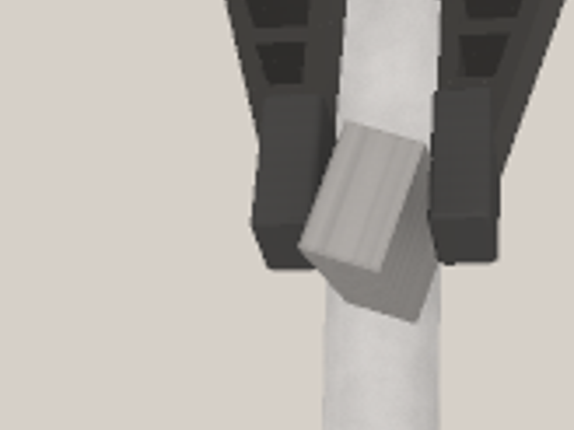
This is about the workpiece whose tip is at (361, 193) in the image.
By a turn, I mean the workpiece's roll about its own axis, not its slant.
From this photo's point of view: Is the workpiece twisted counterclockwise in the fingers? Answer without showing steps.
no
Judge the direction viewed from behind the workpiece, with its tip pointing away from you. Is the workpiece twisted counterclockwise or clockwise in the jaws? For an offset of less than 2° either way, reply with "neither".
counterclockwise
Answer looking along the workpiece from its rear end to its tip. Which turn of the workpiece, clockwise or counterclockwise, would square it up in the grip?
clockwise
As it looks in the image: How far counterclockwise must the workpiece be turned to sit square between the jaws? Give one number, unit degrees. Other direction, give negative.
19
